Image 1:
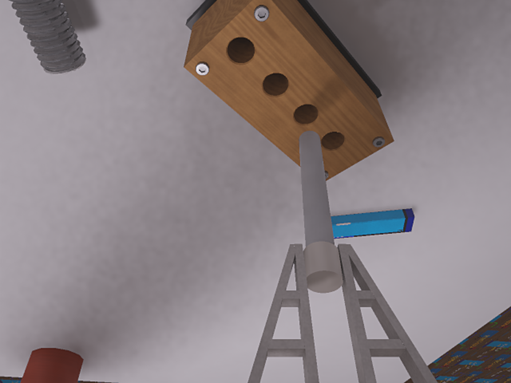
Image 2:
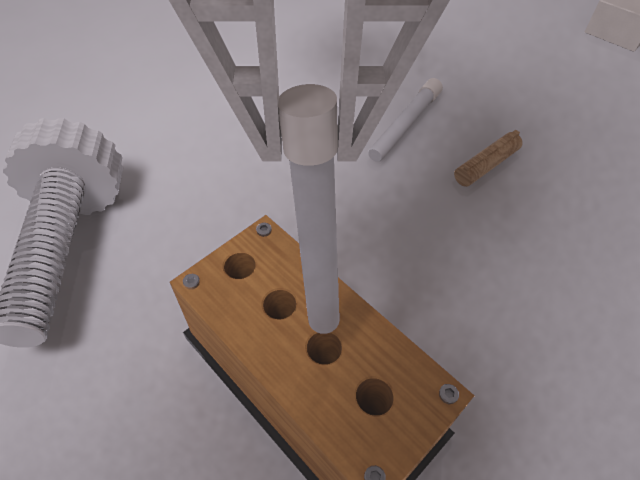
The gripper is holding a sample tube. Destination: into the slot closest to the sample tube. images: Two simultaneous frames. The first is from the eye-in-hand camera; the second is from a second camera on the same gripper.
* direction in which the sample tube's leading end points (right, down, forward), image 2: [0.06, 0.67, 0.74]
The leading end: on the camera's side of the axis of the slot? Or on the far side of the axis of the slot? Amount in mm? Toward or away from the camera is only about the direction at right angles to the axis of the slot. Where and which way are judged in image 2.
0 mm
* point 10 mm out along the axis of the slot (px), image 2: x=325, y=332
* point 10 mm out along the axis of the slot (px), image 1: x=308, y=128
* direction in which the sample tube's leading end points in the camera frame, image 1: [0.06, -0.65, 0.76]
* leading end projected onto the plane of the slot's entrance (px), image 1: x=305, y=114
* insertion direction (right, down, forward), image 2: [0.00, 0.60, 0.80]
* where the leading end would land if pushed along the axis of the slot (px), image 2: x=322, y=346
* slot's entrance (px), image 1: x=306, y=115
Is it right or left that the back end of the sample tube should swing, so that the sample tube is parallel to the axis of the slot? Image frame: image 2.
right
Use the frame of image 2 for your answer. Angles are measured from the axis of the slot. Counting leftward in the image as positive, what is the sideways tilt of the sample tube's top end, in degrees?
4°
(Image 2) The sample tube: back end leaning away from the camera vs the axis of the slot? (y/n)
yes
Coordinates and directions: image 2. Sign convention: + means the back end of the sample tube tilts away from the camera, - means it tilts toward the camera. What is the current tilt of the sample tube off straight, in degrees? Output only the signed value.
+5
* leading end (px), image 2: x=324, y=321
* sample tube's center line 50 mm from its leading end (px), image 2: x=314, y=193
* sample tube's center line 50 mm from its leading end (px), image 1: x=317, y=224
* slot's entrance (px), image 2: x=324, y=347
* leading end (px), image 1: x=309, y=138
